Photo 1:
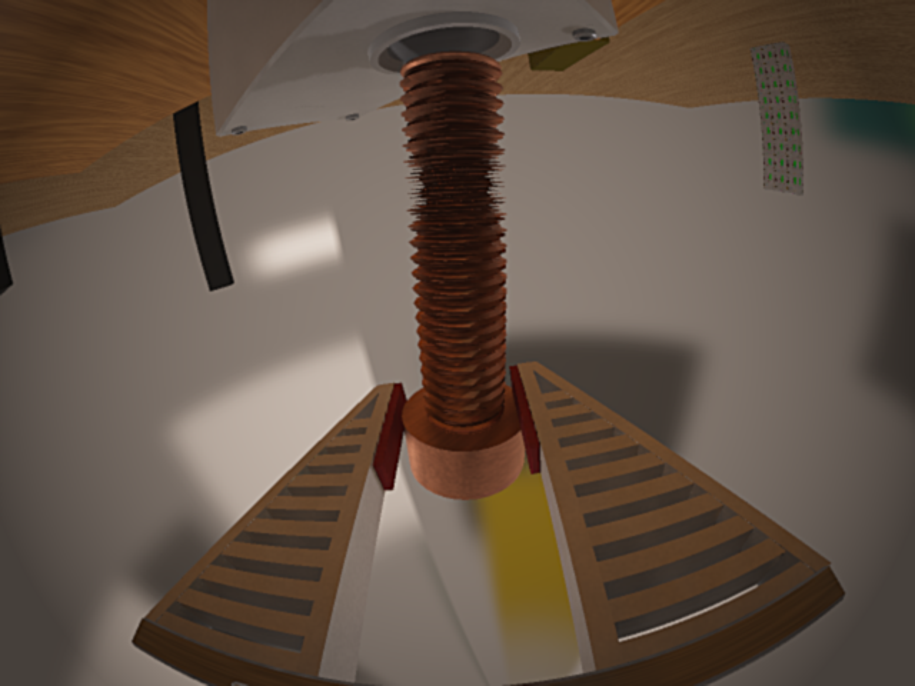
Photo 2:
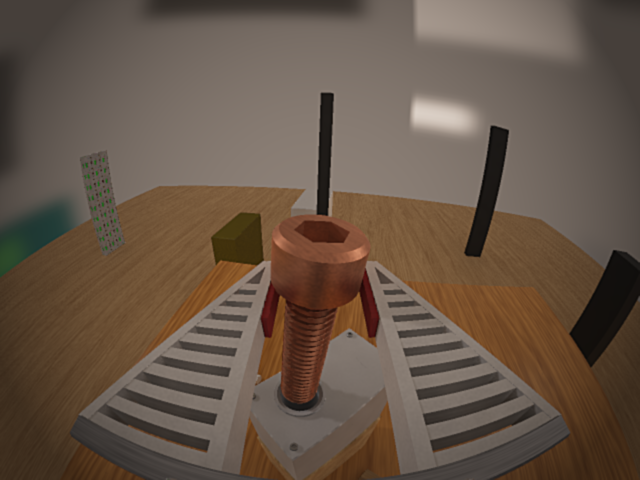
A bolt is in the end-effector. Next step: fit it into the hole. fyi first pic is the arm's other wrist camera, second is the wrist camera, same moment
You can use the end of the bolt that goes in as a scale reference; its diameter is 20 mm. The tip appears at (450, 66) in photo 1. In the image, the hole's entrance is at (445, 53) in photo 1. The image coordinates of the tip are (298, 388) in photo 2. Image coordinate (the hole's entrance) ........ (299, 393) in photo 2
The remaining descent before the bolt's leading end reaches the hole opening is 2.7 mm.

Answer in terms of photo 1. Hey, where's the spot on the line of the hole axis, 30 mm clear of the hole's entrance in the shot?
(466, 197)

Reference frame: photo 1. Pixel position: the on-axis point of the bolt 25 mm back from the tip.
(455, 187)

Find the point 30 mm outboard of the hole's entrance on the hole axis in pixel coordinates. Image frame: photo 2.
(298, 363)

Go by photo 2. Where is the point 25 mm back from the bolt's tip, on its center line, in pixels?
(302, 364)

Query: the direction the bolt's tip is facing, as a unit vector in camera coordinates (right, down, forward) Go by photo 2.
[-0.13, 0.89, 0.44]

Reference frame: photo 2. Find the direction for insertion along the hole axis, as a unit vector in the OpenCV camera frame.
[-0.04, 0.90, 0.44]

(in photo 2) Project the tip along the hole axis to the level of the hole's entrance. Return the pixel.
(298, 391)

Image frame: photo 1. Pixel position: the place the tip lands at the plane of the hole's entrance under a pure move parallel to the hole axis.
(448, 54)

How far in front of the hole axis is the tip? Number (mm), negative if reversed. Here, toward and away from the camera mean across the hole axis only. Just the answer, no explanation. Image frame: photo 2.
-1.4

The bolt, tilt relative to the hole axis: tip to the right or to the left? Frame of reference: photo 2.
left

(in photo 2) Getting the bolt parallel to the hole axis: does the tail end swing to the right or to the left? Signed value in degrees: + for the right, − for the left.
-5

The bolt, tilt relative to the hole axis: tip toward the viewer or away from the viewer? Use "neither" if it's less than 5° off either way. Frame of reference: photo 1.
neither

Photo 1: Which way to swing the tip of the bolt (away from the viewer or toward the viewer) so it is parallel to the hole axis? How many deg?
1° toward

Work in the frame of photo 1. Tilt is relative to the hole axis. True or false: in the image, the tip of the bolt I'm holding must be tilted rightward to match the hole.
False

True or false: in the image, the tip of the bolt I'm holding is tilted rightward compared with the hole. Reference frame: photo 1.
True
